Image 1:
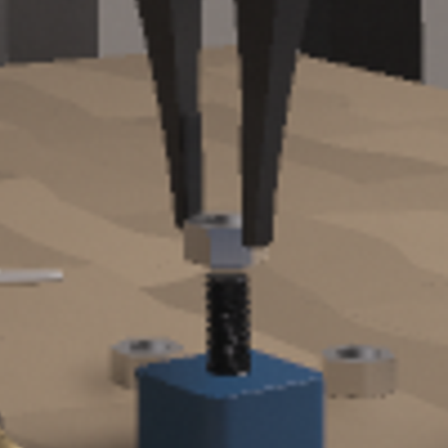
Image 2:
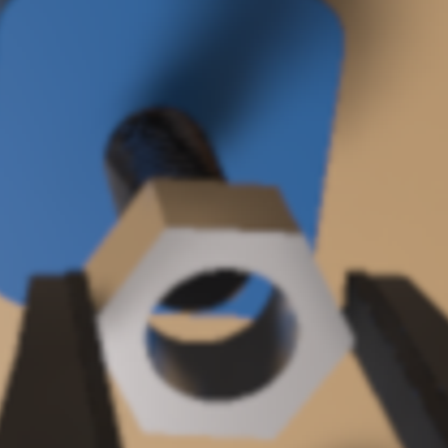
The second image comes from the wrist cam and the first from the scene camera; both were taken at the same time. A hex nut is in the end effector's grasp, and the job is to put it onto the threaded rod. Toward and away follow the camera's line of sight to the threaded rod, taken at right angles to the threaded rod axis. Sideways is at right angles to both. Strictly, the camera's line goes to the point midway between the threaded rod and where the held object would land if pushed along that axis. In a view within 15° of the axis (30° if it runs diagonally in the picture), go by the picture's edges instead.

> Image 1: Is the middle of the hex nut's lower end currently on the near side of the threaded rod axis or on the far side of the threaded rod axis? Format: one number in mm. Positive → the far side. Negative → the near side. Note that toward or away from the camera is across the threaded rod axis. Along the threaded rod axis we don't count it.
-0.1

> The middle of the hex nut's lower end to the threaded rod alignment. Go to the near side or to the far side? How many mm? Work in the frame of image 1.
far side, 0.1 mm

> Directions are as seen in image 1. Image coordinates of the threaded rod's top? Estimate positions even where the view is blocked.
[227, 274]

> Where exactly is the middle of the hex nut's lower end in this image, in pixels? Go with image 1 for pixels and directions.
[226, 259]

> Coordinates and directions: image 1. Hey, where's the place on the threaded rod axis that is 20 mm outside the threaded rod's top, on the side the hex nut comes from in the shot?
[226, 183]

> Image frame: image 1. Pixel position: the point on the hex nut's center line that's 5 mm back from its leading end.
[226, 236]

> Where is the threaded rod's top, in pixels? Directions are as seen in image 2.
[194, 260]

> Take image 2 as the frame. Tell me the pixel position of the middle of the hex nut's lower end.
[201, 278]

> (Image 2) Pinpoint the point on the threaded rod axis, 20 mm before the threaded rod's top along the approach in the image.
[245, 404]

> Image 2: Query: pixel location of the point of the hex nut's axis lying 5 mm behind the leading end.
[213, 311]

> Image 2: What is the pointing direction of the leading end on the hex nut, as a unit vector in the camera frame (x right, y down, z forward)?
[0.01, -0.32, 0.95]

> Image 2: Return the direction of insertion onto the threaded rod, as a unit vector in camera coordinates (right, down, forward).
[0.00, -0.32, 0.95]

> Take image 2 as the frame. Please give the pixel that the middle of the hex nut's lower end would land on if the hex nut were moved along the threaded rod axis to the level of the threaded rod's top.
[194, 258]

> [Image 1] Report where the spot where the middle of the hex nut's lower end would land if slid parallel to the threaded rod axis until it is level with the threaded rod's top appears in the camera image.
[226, 275]
